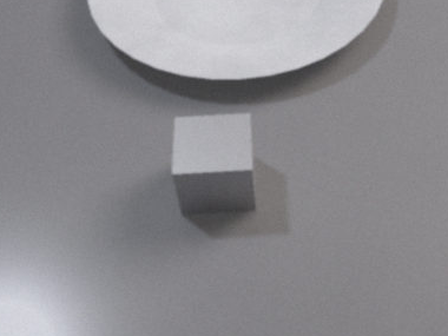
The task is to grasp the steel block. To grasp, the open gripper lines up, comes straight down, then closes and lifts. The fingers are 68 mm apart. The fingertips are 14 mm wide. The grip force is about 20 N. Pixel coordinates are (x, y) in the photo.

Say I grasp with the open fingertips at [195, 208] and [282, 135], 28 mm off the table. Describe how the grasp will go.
It slips out as the fingers close.
